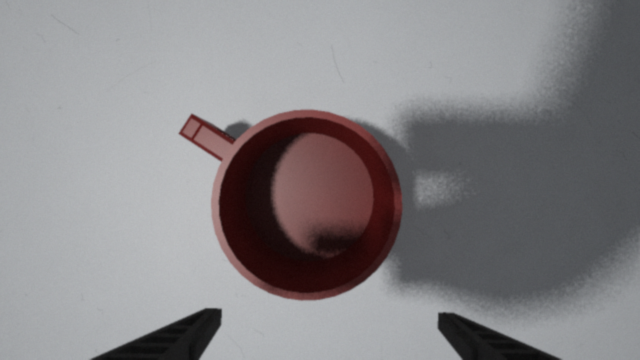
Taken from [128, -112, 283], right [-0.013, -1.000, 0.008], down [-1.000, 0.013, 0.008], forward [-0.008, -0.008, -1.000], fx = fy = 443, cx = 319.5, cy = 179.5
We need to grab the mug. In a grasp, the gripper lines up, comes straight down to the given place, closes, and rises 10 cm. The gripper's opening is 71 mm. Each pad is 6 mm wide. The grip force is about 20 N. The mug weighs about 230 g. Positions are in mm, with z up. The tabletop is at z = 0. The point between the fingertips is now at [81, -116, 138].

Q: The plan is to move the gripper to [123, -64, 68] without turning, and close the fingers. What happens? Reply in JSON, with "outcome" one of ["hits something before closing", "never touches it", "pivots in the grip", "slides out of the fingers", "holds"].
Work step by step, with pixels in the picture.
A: Open fingertips: [143, 186] and [290, 189]
Their height above the table: 68 mm
Way in: clear.
The fingers overlap it by 12 mm from their tips.
Width at the pads: 3 mm
Once gripped, the pads press on it head-on.
Weight: about 230 g
Center of mass: [300, 194], 37 mm horizontally from the middle of where it's gripped
The pads can hold that.
Answer: {"outcome": "holds"}

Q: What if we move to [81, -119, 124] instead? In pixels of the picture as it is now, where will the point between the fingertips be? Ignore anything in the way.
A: [337, 305]

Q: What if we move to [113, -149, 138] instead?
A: [429, 219]

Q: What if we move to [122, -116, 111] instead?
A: [326, 190]

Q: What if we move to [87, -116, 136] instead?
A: [329, 299]
